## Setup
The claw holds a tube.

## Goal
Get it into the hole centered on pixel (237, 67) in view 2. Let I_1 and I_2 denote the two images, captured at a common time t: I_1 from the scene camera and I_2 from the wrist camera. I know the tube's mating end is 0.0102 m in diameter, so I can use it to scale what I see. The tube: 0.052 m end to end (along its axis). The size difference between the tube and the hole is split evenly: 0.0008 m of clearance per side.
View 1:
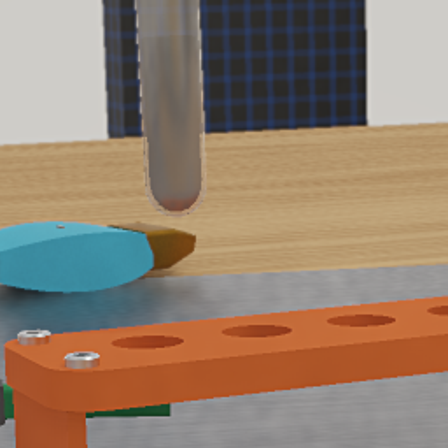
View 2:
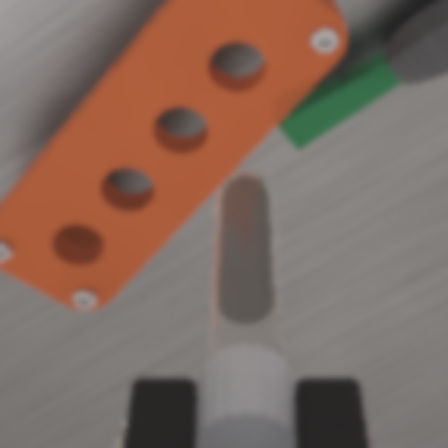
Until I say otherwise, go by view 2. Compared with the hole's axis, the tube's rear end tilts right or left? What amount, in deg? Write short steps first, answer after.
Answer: Tip at [245, 181]
50 mm back along its center line: [246, 432]
If it were straight, that would be at [244, 439]
The difference has a component of 1.0 px right
At about 8.0 px/mm, that's 1.0 / 8.0 = 0.1 mm
Its rear end leans asin(0.1 / 50) = 0° that way
Final answer: 0°
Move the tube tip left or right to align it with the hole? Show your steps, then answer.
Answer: Tip at [245, 181], hole at [237, 67]
Gap along the axis ≈ 18.7 mm
Pushed straight in, it lands at [245, 124]
Its miss has a component of 8.6 px right
Scale that way ≈ 4.86 px/mm
Offset = 8.6 / 4.86 = 1.8 mm
Final answer: Left
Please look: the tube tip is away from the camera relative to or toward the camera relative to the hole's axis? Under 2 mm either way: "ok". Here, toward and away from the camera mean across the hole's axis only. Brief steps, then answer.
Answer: View 2: tip at [245, 181], hole at [237, 67]
View 1: tip at [177, 216], hole at [147, 342]
Let g be the gap along the axis, d the offset away from view 2's camera, and s the offset to the right in view 2
s ≈ 1.8 mm
In view 2 it looks 21.2 mm out along the axis: 0.5 g + 0.86 d - 0.01 s = 21.2
In view 1 it looks 20.6 mm out along the axis: 0.98 g + 0.15 d + 0.09 s = 20.6
Solving: g = 18.7 mm, d = 13.8 mm
Final answer: Away
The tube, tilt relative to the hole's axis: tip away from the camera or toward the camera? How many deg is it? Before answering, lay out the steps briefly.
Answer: Tip at [245, 181]
50 mm back along its center line: [246, 432]
If it were straight, that would be at [244, 439]
The difference has a component of 6.5 px toward the camera
At about 5.54 px/mm, that's 6.5 / 5.54 = 1.2 mm
Its rear end leans asin(1.2 / 50) = 1° that way, so its tip points away from the camera
Final answer: 1° away
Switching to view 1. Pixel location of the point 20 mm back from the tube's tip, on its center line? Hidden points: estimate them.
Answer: [171, 93]
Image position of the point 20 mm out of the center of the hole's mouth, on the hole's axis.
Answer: [143, 218]
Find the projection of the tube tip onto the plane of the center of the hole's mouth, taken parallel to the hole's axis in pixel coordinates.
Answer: [180, 327]
